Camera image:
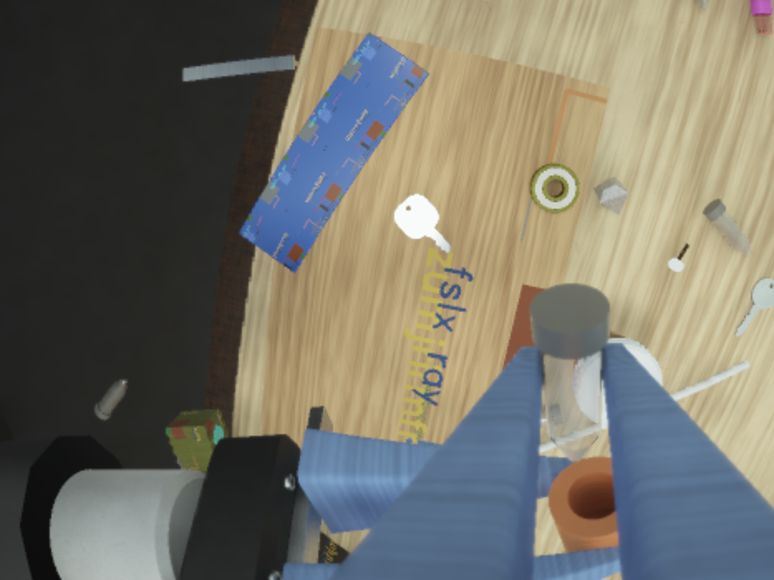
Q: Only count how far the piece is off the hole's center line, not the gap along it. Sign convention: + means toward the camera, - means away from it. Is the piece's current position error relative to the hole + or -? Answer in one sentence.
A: The error is -.
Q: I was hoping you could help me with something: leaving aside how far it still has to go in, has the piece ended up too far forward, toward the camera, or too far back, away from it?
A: back
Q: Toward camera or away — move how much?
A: 5.2 mm toward the camera.
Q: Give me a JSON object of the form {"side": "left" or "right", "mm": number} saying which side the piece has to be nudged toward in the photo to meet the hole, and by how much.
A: {"side": "right", "mm": 2.7}
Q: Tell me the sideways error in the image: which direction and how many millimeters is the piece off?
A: Left, 2.7 mm
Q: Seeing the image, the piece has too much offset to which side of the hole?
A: The left
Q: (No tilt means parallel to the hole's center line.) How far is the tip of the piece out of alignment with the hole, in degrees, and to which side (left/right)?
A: 8 degrees, left
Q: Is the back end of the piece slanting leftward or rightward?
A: It slants rightward.
